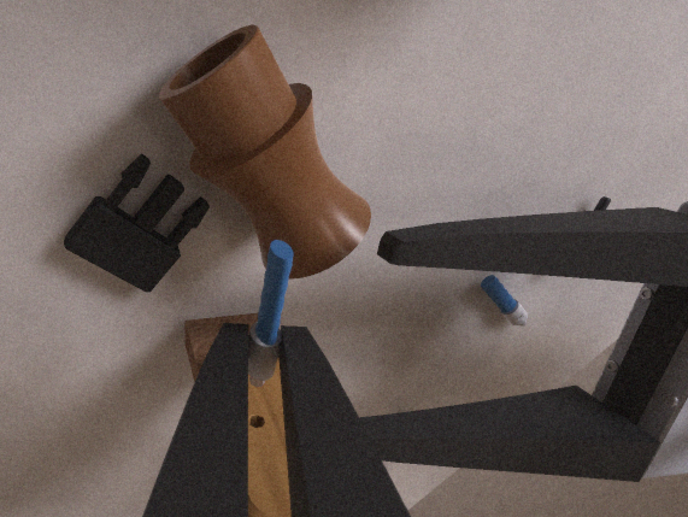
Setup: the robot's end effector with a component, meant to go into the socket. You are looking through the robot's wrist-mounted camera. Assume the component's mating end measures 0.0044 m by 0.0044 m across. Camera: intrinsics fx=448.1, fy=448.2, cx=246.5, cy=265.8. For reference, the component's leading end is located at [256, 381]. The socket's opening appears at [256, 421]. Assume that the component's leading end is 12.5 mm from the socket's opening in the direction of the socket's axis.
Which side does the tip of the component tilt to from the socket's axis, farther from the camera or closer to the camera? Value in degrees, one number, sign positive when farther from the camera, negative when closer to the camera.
+6
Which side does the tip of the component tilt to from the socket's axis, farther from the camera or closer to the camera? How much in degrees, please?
6 deg farther
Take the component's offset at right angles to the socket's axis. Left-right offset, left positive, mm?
1.3 mm
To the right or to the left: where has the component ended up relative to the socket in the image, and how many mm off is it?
To the left, 1.3 mm
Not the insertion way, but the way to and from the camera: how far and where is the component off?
3.9 mm too far from the camera
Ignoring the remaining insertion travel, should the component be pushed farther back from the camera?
No.
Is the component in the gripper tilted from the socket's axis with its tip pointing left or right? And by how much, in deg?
3 deg left
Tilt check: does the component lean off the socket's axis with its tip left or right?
Left
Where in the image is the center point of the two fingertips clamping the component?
[263, 336]
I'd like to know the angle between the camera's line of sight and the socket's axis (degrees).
42
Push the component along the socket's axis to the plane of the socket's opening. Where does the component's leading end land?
[253, 410]
